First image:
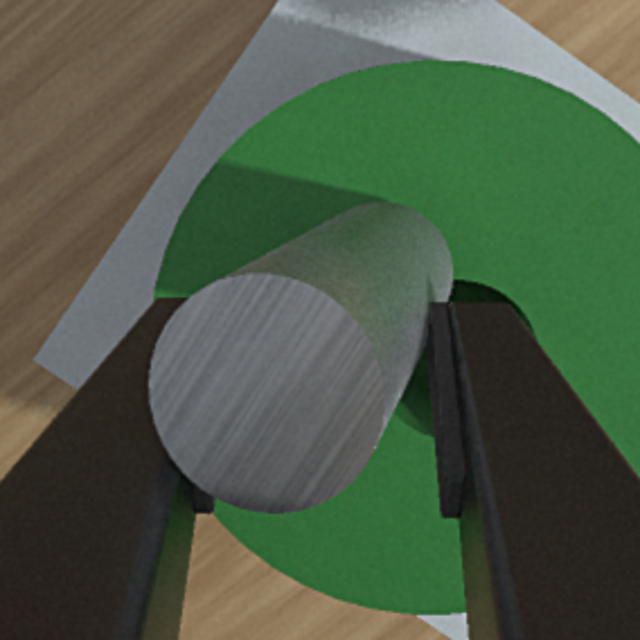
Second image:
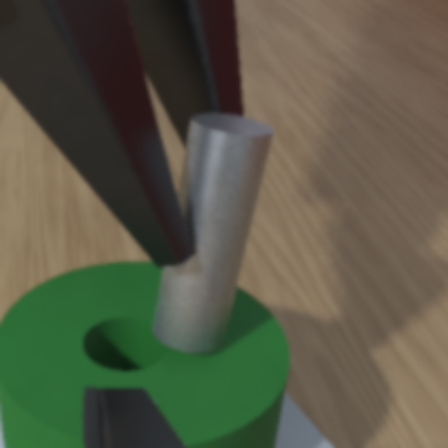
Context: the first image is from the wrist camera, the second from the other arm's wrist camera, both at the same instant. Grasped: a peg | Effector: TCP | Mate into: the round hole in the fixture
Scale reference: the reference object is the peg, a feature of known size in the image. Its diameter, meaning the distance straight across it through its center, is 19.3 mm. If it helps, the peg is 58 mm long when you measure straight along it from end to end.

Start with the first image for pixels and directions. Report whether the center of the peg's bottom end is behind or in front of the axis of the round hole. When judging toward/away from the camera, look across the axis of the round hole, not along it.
in front
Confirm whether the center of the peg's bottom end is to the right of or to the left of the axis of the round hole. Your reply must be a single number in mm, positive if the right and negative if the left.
-6.5
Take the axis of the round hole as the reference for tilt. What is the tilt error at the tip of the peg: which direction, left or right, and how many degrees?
Right, 10°
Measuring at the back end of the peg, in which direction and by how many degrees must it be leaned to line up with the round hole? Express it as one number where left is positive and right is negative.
-10°
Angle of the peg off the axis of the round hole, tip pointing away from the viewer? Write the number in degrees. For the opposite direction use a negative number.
+5
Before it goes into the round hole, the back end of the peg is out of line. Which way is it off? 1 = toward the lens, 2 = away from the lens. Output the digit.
1
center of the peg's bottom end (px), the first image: (382, 271)
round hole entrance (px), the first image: (456, 361)
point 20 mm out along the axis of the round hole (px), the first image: (475, 410)
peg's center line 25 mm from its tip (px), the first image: (346, 308)
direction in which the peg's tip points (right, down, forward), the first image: [0.20, -0.07, 0.98]
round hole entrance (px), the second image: (124, 343)
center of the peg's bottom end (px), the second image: (187, 334)
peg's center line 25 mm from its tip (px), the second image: (205, 250)
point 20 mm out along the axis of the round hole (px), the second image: (125, 282)
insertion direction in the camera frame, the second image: [0.05, 0.82, 0.57]
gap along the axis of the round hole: 2.1 mm
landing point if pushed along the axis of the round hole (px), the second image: (187, 339)
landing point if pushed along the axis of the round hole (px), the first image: (382, 268)
